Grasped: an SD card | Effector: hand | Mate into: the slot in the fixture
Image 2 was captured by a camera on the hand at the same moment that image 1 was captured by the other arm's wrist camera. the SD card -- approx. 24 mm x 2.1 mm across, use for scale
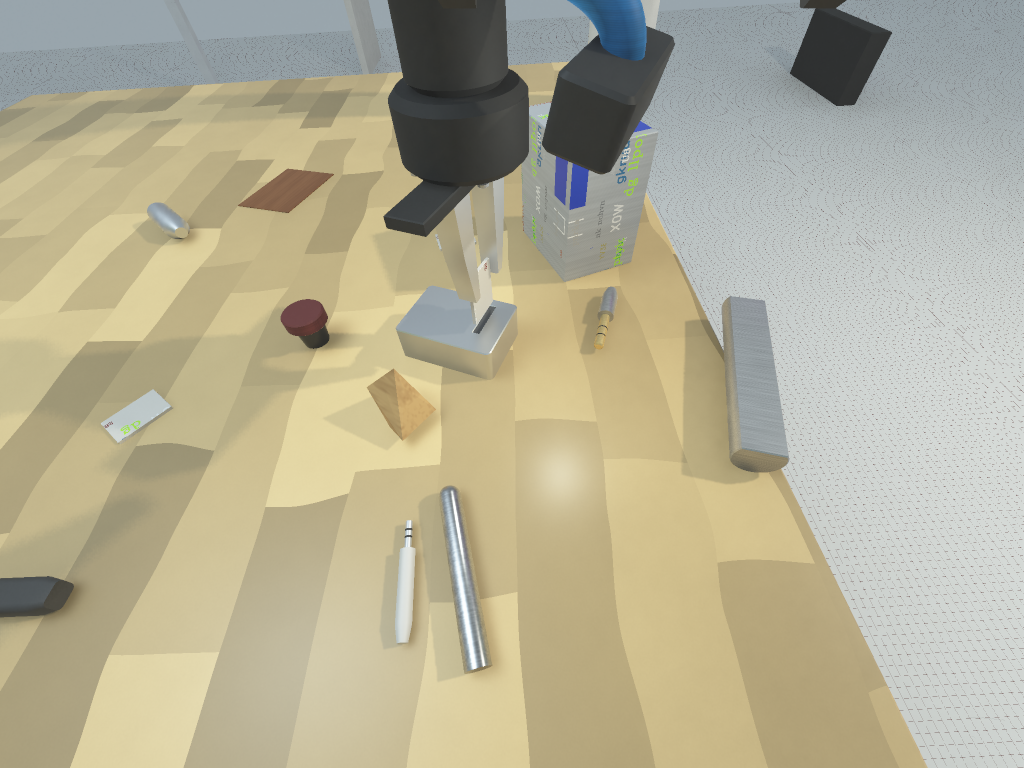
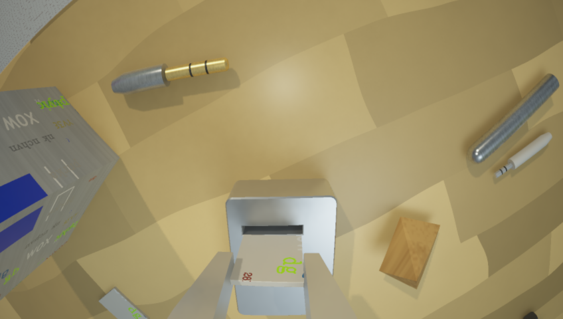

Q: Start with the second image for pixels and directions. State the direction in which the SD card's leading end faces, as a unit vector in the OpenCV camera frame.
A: [0.03, -0.25, 0.97]
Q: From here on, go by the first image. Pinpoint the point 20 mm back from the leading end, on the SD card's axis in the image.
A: (480, 286)
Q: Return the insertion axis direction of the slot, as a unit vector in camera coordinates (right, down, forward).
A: [0.04, 0.63, 0.78]
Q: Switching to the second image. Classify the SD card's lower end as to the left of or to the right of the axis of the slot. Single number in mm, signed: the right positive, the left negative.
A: +0.2
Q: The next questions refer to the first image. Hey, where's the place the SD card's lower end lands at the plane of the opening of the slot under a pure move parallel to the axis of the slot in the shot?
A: (484, 319)
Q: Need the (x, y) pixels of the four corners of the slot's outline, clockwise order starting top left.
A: (489, 305), (495, 306), (479, 333), (472, 331)
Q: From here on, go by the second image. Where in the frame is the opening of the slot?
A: (272, 230)
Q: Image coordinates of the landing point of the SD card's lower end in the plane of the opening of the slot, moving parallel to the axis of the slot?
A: (272, 231)
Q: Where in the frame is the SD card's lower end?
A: (272, 237)
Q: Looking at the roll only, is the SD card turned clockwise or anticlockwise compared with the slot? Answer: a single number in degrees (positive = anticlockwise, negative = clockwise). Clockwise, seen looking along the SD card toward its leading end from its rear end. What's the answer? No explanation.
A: -1
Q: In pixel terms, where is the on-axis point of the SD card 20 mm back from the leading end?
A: (269, 264)
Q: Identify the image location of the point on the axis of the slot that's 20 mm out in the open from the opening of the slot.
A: (270, 255)
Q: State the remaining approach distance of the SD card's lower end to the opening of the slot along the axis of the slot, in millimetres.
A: 5.7 mm
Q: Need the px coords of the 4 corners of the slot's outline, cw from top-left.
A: (241, 226), (302, 225), (302, 234), (242, 235)
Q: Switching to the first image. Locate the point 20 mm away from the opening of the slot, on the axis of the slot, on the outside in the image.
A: (481, 294)
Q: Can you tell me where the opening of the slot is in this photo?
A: (484, 319)
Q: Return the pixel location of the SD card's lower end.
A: (483, 312)
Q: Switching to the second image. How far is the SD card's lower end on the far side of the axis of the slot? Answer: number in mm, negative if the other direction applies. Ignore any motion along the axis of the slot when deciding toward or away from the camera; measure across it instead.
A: +0.2
